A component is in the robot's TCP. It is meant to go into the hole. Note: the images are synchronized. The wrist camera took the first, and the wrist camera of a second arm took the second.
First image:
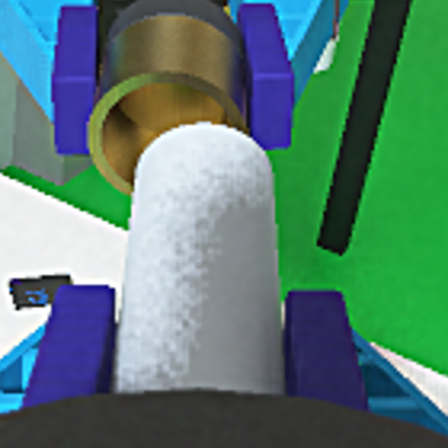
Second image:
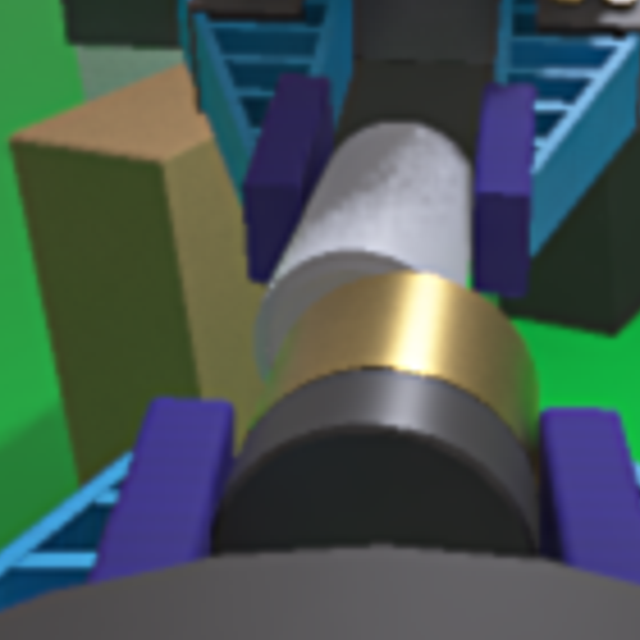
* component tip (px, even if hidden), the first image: (204, 174)
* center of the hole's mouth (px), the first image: (168, 140)
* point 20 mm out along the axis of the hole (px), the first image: (161, 213)
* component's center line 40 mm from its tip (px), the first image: (199, 363)
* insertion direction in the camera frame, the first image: [-0.06, -0.52, 0.85]
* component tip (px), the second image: (353, 352)
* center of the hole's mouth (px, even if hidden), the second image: (405, 397)
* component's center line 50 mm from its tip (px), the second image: (397, 205)
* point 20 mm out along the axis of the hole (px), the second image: (421, 313)
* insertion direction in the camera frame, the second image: [-0.02, 0.32, -0.95]
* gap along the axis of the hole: 9 mm
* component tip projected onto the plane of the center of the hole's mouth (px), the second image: (341, 393)
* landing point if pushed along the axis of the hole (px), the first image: (205, 141)

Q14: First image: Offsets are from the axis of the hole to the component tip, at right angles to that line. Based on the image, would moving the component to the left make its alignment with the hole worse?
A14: No

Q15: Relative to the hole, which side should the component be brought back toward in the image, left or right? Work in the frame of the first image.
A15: Left

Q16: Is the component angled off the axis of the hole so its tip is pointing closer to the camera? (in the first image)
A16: yes

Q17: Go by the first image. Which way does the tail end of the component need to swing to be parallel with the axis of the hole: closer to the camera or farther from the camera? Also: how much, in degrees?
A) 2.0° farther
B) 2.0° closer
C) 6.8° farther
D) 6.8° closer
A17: B
